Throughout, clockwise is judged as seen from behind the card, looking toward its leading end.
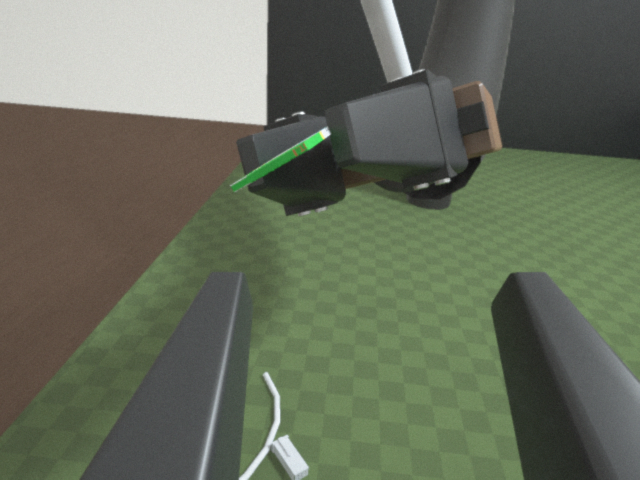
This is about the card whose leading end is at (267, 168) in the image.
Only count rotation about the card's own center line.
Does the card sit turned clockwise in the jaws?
yes
